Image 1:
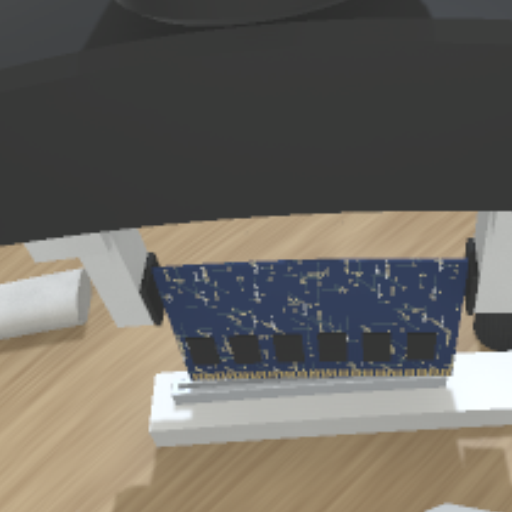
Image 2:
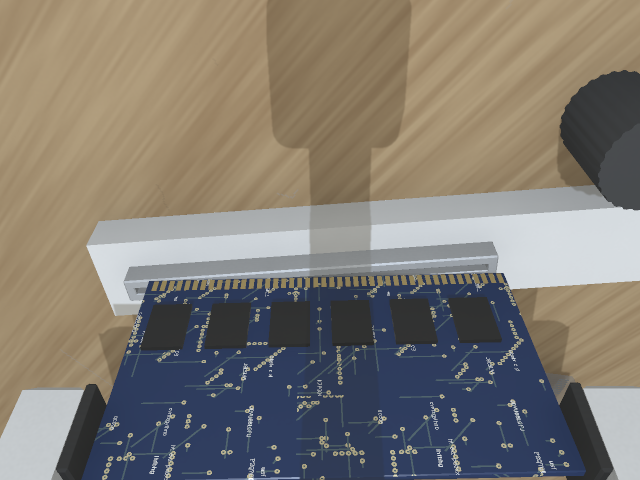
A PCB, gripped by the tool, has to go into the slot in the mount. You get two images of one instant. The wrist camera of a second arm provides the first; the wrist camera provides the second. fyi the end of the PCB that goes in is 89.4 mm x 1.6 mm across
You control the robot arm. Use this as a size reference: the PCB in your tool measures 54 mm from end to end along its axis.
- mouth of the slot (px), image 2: [309, 279]
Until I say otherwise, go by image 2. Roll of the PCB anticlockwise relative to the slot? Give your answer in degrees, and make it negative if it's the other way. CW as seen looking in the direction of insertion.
-3
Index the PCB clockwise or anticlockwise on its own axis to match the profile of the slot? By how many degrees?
3° anticlockwise
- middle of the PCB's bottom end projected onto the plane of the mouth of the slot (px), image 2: [326, 278]
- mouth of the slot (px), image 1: [307, 376]
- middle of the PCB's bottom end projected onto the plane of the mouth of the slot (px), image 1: [319, 375]
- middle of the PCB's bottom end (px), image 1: [319, 375]
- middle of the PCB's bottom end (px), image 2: [326, 278]
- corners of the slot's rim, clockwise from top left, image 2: [141, 288], [480, 265], [480, 270], [143, 293]
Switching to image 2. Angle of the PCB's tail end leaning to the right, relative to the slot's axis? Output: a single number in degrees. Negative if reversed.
0
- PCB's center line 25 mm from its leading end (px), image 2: [329, 354]
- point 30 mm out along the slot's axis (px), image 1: [299, 318]
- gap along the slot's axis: 0 mm
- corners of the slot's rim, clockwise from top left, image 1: [183, 383], [433, 367], [434, 371], [183, 388]
